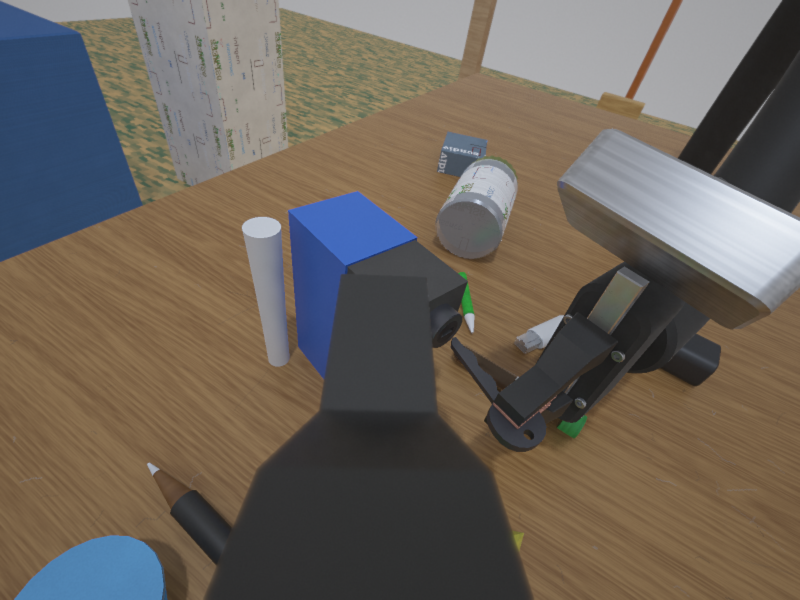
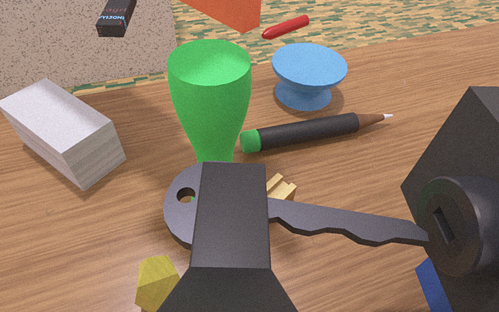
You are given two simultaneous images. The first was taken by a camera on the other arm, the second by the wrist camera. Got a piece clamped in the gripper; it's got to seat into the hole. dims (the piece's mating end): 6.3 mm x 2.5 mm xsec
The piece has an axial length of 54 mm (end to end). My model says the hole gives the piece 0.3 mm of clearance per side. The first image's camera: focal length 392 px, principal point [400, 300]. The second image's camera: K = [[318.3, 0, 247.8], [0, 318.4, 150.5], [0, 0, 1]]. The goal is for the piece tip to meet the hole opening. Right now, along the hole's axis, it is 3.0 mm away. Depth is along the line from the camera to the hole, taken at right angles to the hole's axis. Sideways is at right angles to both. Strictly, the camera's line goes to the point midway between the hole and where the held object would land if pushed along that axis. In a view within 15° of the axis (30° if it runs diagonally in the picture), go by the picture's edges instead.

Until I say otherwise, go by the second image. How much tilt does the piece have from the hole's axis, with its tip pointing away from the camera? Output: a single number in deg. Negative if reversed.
-6
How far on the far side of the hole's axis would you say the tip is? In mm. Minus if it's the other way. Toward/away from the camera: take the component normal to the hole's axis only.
2
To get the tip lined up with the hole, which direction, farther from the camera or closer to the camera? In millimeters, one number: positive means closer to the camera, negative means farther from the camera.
2
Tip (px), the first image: [453, 339]
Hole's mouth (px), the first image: [447, 332]
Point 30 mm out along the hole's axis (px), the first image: [499, 379]
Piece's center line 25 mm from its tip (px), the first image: [487, 383]
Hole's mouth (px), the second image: [443, 224]
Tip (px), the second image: [425, 239]
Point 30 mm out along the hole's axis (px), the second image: [293, 226]
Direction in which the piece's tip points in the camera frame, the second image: [0.98, 0.15, -0.09]
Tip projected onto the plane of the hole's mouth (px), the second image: [439, 239]
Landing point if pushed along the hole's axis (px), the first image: [448, 334]
